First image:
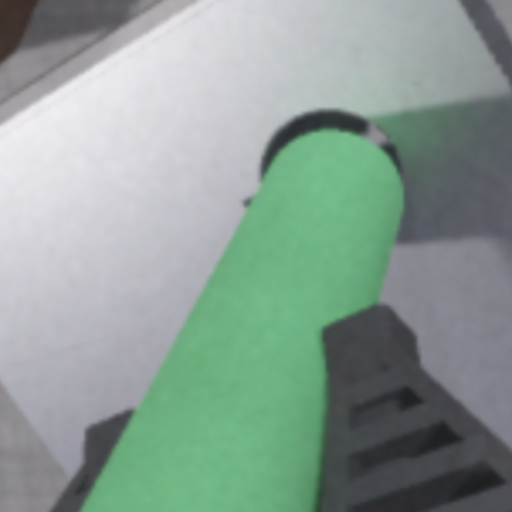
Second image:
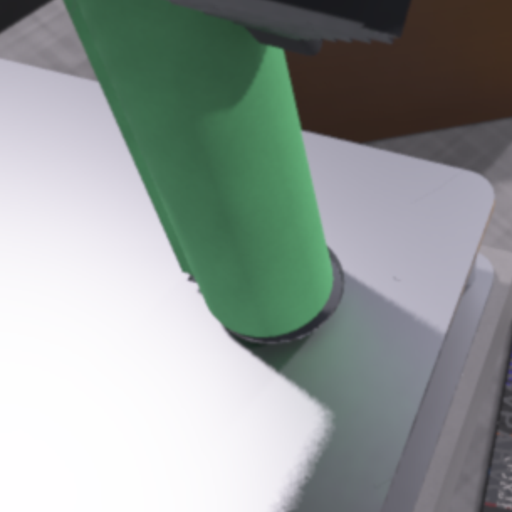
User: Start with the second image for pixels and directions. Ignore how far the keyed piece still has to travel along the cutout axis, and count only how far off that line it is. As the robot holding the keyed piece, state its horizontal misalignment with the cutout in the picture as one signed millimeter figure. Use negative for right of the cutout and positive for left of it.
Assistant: +1.1 mm

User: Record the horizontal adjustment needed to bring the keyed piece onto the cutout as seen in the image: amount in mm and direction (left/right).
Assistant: 1.1 mm right

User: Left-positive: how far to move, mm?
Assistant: -1.1 mm

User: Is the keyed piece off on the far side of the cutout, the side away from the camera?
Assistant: No

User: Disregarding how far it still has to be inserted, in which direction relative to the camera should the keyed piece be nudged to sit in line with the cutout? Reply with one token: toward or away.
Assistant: away
